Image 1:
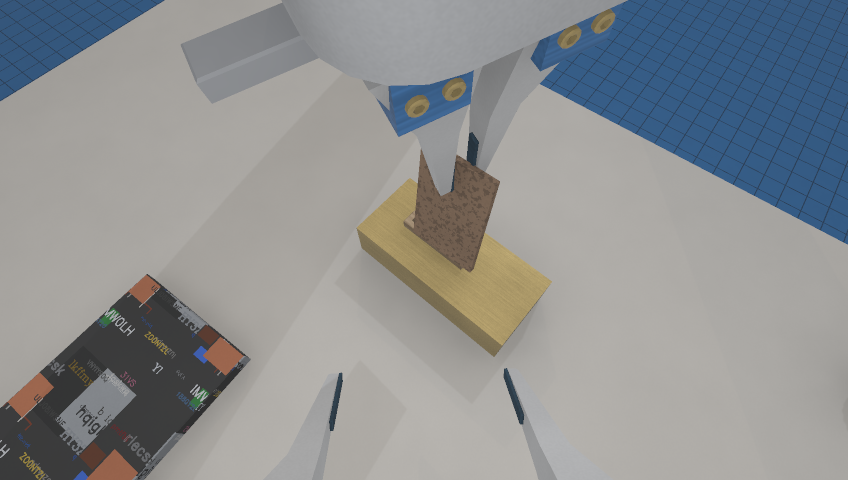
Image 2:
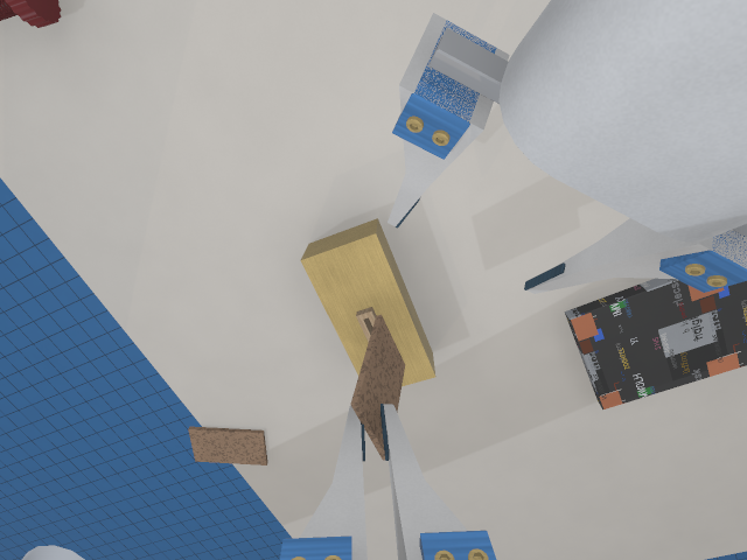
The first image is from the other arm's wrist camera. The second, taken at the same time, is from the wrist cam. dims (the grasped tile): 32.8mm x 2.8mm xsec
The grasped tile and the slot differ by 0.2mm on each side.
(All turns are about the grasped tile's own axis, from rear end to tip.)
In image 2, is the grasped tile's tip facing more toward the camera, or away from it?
Away
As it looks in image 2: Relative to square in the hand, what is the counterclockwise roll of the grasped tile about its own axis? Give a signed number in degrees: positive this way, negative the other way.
24
